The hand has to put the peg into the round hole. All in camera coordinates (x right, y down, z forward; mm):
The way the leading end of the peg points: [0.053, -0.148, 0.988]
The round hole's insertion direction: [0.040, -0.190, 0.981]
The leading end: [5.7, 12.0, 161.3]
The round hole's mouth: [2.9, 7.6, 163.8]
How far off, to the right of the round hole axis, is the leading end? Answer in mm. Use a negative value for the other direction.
2.9
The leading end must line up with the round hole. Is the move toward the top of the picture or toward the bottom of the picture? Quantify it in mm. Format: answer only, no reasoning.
up, 3.8 mm
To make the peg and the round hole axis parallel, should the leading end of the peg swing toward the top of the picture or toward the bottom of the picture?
up
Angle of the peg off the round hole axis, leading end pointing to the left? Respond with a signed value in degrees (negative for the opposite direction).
-1
